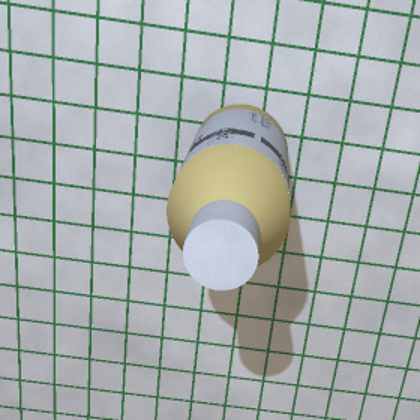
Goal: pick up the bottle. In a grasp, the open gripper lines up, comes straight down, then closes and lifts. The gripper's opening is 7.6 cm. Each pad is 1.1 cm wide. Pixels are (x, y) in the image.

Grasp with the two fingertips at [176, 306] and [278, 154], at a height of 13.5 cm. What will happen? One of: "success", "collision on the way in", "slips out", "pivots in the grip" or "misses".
success
